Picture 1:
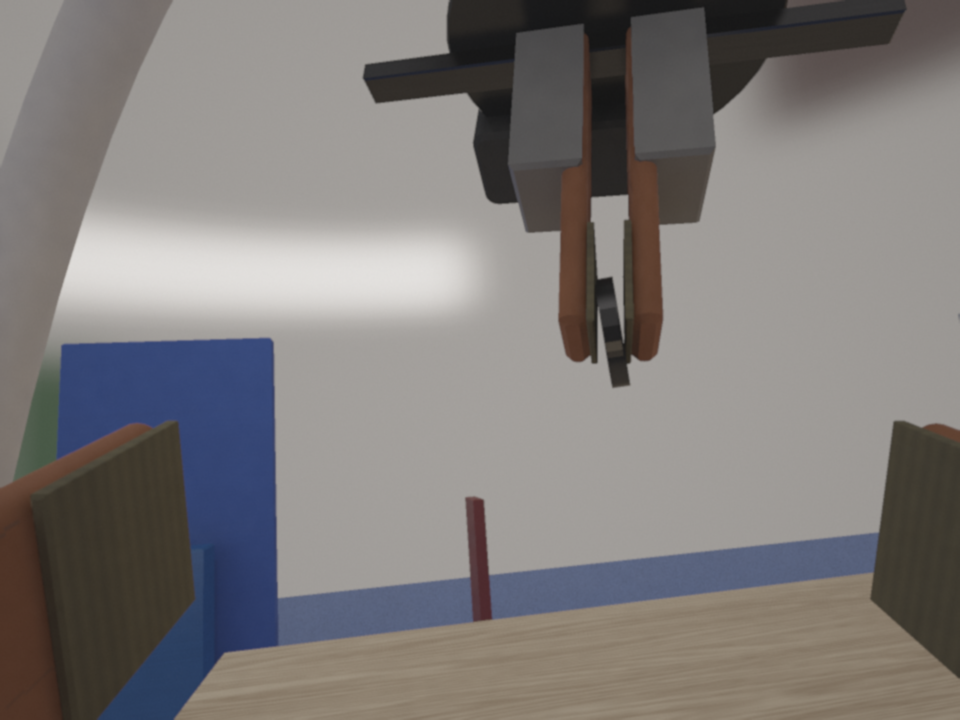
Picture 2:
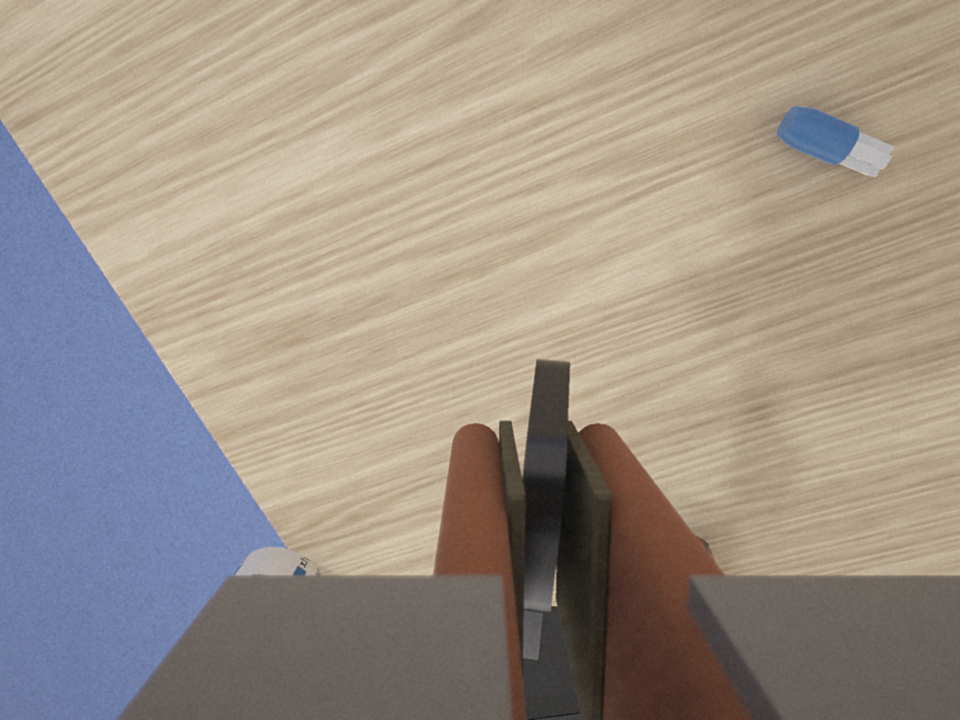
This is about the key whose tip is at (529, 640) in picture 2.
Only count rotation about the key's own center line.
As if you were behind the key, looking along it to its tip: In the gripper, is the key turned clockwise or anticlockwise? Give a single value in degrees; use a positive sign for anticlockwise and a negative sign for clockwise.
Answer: -8
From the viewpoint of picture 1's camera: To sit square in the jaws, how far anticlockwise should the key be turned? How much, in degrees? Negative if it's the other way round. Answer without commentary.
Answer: -8
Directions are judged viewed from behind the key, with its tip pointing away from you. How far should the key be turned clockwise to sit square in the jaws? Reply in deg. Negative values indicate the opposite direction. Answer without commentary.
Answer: -8
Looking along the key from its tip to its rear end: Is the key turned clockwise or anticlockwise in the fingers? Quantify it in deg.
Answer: anticlockwise, 8°
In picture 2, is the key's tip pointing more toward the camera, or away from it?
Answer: away
